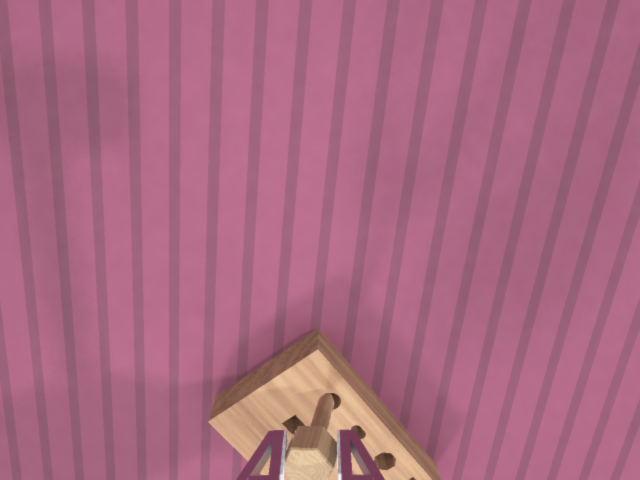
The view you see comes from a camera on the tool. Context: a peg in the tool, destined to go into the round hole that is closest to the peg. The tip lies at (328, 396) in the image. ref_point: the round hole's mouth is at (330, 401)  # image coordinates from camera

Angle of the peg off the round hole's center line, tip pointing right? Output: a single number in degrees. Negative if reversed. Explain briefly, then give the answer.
Tip at (328, 396)
30 mm back along its center line: (310, 455)
If it were straight, that would be at (328, 456)
The difference has a component of 17.9 px left
At about 3.22 px/mm, that's 17.9 / 3.22 = 5.6 mm
Its rear end leans asin(5.6 / 30) = 11° that way, so its tip points right
Answer: 11

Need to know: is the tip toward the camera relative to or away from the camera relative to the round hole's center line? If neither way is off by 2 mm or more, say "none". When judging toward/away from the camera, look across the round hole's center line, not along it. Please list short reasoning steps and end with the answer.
Tip at (328, 396), round hole at (330, 401)
Gap along the axis ≈ 1.9 mm
Pushed straight in, it lands at (328, 393)
Its miss has a component of 8.3 px toward the camera
Scale that way ≈ 2.28 px/mm
Offset = 8.3 / 2.28 = 3.6 mm
Answer: toward

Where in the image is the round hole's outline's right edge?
(341, 401)

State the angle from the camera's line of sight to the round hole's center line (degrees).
37°
